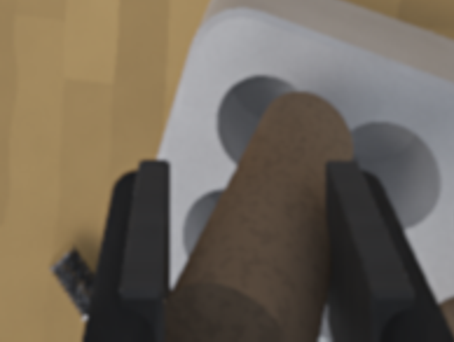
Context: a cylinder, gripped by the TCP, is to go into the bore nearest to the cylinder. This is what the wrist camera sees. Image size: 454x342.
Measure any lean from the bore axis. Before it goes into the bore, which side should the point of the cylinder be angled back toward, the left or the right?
It should be angled back toward the left.
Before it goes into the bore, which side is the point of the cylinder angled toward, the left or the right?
It's angled toward the right.
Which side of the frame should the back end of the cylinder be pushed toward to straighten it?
Right
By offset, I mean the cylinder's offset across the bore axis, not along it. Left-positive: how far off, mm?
-8 mm
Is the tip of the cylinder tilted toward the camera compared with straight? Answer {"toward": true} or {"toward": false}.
{"toward": false}
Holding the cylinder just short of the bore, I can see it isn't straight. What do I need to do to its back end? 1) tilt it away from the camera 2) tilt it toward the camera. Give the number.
1
